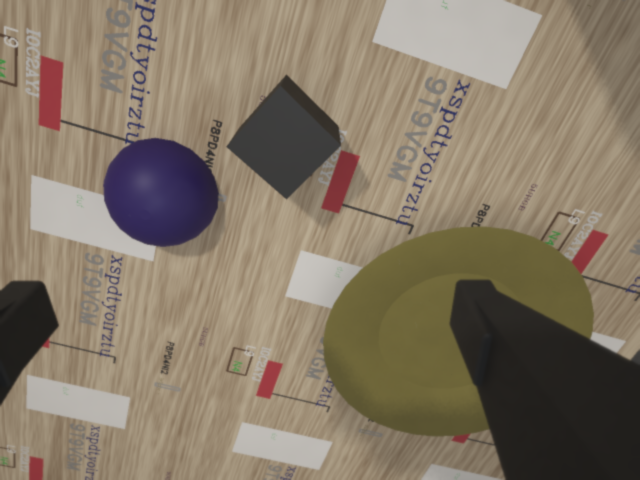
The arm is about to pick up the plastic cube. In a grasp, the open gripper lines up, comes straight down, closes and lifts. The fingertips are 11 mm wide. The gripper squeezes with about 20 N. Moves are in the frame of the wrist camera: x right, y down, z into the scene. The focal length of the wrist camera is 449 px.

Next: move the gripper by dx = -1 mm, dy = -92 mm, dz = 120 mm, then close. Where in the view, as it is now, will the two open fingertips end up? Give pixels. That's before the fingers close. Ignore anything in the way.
(190, 90) and (380, 89)

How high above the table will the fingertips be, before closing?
9 mm

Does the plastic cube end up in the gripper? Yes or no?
No

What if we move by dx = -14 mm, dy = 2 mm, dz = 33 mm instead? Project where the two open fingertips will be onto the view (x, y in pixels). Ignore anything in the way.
(69, 296) and (375, 296)

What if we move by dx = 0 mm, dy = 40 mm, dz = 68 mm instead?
(154, 380) and (400, 380)

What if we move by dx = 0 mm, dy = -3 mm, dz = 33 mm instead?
(115, 278) and (421, 277)

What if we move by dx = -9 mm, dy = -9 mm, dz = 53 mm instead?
(114, 257) and (383, 257)

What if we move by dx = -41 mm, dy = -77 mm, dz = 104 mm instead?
(97, 110) and (300, 109)

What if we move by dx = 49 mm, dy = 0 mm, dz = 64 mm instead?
(278, 280) and (531, 279)

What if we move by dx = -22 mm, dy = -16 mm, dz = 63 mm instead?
(94, 239) and (347, 238)

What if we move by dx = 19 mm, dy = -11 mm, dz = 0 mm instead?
(129, 260) and (528, 259)
